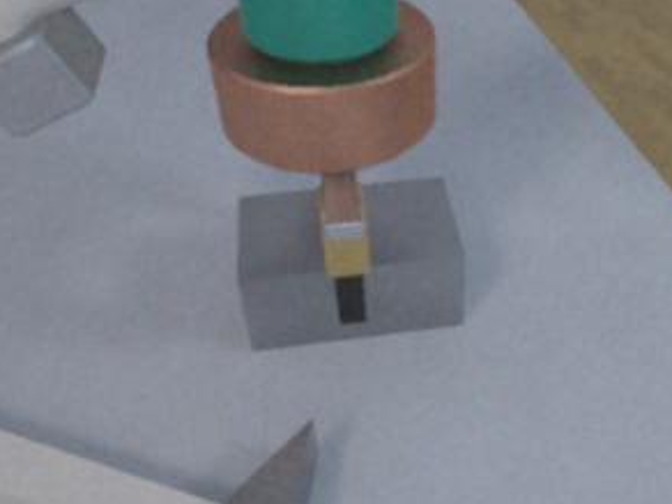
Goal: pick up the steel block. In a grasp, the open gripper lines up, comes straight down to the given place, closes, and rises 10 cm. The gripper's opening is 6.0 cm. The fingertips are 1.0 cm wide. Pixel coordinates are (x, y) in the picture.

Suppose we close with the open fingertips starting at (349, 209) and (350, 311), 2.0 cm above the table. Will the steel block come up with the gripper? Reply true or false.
true
